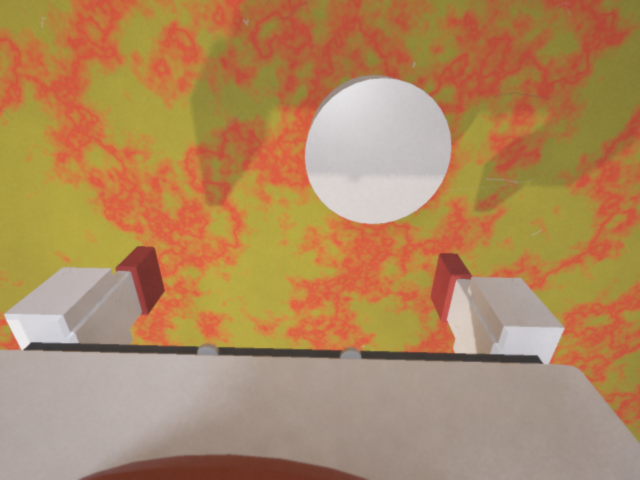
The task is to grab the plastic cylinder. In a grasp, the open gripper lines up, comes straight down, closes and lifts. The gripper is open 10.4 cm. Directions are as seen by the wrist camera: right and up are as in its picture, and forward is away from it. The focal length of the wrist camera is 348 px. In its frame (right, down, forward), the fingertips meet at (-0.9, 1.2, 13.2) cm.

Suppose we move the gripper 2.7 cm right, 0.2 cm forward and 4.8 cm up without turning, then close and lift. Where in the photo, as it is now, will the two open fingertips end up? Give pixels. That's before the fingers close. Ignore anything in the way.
(231, 145) and (501, 151)

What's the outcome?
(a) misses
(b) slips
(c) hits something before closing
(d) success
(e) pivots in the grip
d
